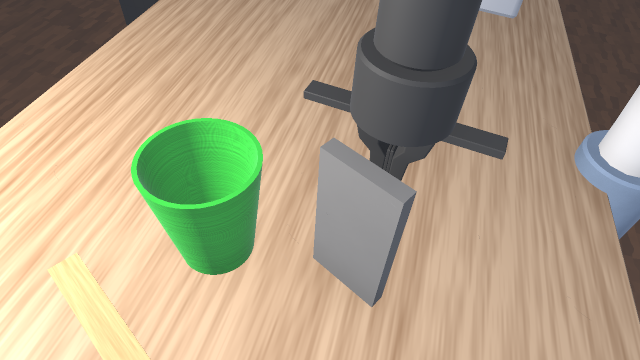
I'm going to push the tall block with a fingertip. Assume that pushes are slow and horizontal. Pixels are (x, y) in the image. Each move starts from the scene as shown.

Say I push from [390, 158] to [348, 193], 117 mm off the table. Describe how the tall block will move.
It starts to tip over.

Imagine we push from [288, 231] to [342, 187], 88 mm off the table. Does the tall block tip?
Yes
